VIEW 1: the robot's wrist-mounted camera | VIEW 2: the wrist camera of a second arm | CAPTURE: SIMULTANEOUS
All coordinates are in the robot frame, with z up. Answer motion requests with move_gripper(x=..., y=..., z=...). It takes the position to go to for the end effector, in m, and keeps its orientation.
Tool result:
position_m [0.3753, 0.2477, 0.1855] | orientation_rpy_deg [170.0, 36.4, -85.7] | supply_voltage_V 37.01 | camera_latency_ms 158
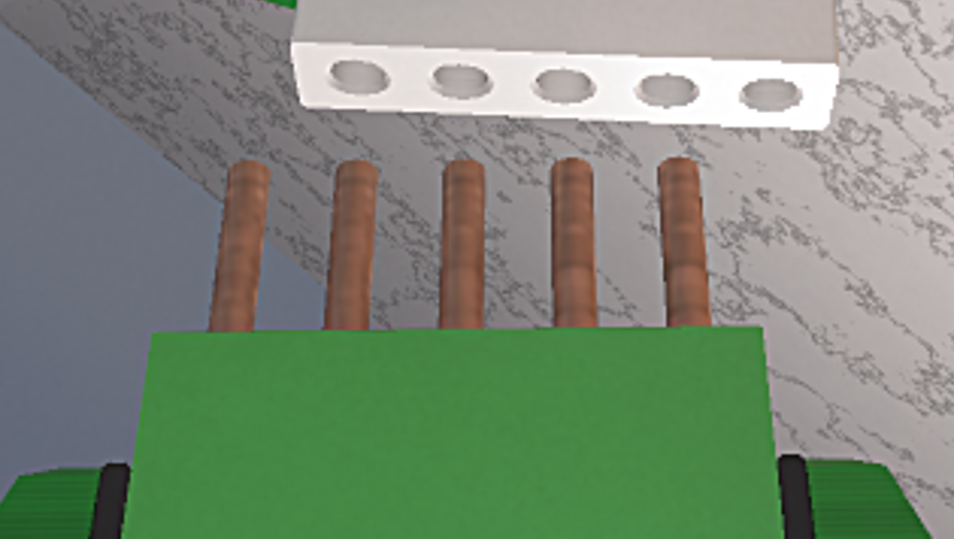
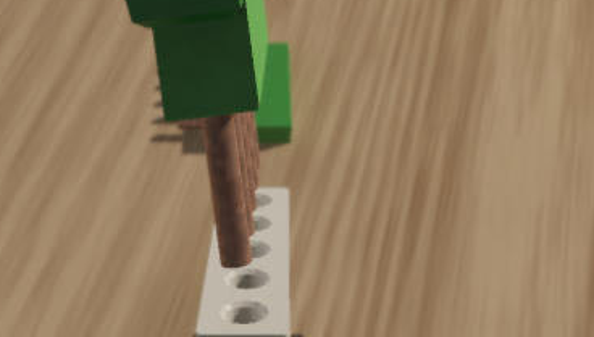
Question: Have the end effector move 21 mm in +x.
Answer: move_gripper(x=0.3963, y=0.2477, z=0.1855)
